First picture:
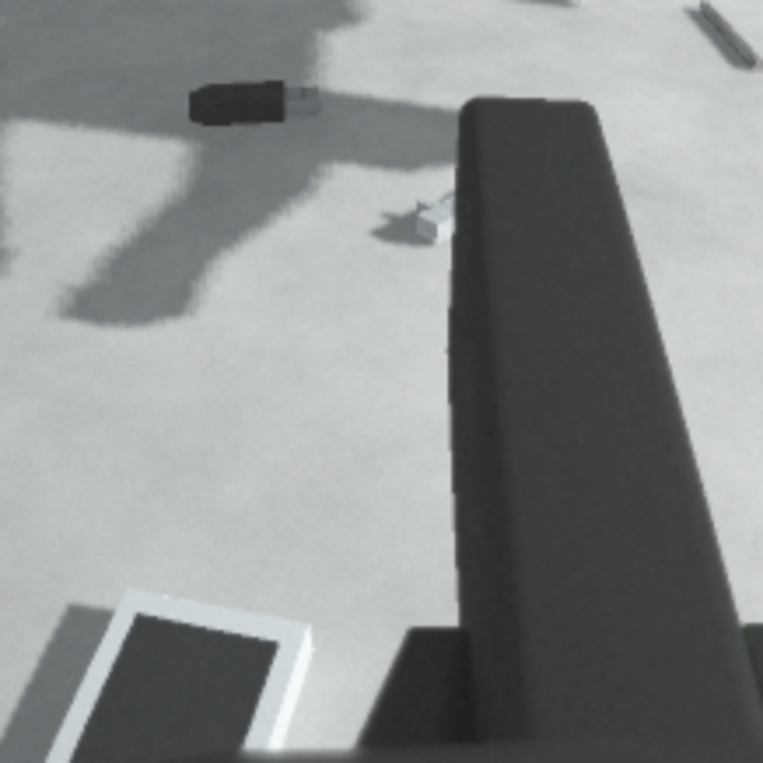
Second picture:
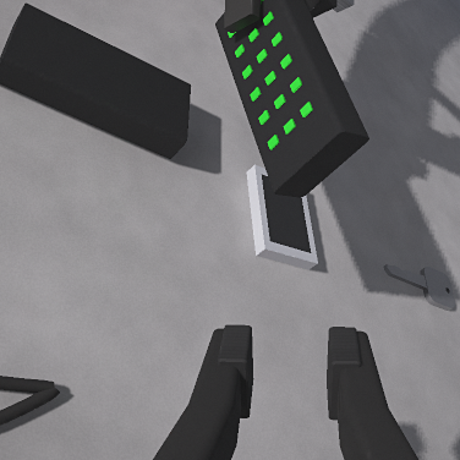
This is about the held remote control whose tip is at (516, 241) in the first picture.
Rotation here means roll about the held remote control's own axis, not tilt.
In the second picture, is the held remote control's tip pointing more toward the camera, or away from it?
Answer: toward
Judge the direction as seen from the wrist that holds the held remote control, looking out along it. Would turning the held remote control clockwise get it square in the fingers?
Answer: no
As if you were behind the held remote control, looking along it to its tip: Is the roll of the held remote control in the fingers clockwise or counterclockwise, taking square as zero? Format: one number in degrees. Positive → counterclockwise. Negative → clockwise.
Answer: -8
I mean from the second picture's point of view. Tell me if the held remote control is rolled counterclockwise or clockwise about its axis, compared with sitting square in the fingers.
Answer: counterclockwise
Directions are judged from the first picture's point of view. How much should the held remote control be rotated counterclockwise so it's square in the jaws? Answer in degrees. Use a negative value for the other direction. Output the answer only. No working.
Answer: 8
